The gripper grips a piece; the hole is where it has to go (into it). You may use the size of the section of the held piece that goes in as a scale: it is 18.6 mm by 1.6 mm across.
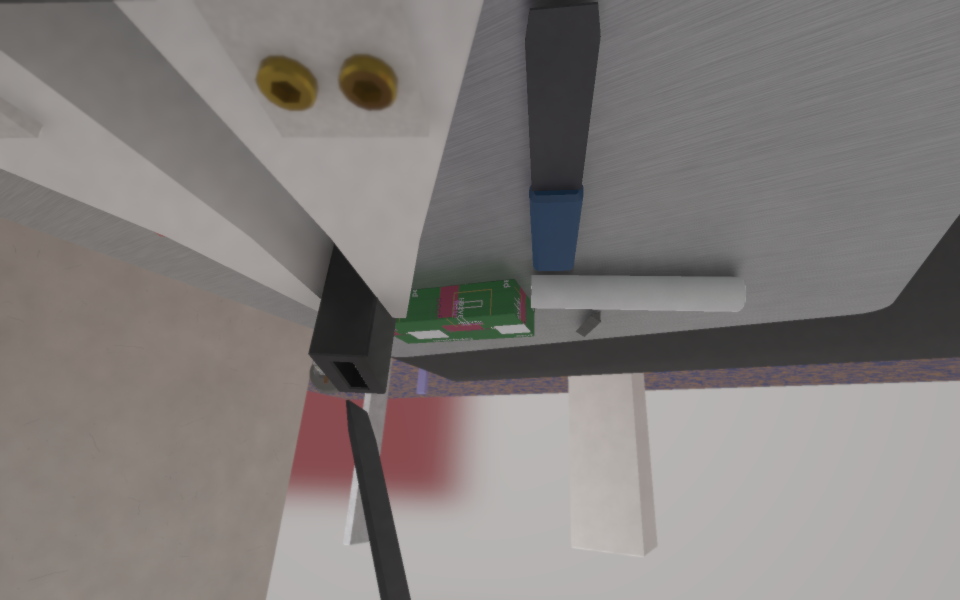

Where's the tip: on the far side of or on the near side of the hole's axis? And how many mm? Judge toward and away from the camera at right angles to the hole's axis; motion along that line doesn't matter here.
2 mm to the far side
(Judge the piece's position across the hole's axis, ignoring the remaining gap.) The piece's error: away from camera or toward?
Away from the camera.
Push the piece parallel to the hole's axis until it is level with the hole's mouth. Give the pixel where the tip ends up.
[361, 380]
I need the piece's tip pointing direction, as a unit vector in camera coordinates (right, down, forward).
[-0.32, -0.85, 0.43]
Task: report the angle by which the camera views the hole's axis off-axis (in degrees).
73
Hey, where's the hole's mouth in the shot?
[351, 376]
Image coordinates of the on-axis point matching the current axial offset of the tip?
[346, 403]
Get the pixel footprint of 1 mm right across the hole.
3.8
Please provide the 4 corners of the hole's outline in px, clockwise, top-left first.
[331, 362], [351, 363], [367, 389], [350, 388]
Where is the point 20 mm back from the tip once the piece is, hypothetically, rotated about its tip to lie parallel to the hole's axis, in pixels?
[343, 487]
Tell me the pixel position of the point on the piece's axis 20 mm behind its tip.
[372, 483]
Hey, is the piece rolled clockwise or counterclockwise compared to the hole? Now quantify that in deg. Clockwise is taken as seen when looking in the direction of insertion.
7 degrees counterclockwise
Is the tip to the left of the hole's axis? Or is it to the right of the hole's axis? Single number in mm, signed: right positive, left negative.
3
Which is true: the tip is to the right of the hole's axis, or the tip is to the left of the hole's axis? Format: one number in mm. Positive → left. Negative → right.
-3
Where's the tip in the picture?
[357, 406]
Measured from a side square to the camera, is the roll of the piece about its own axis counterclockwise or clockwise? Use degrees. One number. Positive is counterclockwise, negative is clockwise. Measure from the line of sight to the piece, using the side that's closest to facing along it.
15
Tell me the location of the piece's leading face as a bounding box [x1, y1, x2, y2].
[345, 399, 367, 412]
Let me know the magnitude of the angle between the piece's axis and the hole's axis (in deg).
21
